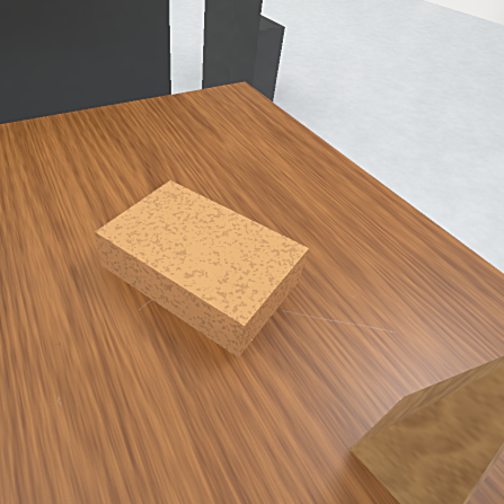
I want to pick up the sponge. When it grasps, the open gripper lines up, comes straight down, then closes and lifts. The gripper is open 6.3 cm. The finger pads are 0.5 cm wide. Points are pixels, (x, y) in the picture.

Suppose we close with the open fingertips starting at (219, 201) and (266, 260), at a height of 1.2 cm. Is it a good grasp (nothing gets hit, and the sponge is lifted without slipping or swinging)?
No.
